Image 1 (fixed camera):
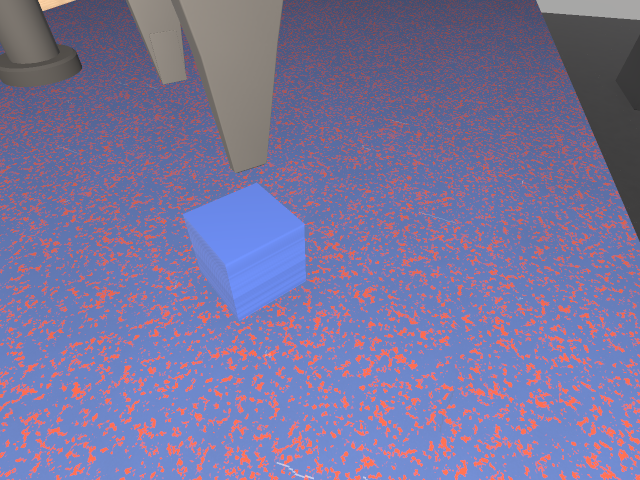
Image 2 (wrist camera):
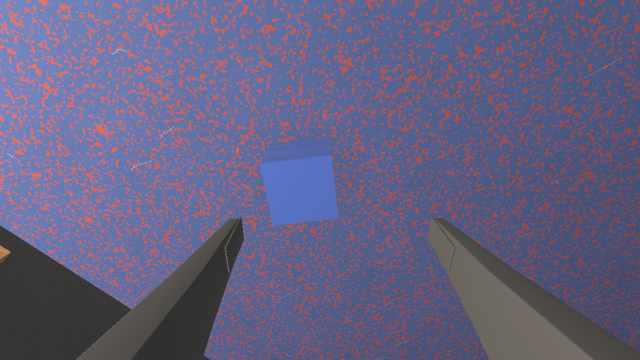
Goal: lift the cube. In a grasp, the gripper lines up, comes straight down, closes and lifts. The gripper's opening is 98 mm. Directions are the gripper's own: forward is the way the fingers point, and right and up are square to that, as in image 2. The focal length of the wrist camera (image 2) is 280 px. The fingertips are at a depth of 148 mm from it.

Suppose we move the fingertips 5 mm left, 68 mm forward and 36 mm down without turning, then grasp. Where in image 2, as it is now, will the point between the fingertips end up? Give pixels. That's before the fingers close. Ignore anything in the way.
(323, 220)

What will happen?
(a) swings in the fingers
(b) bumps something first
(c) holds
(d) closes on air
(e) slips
e
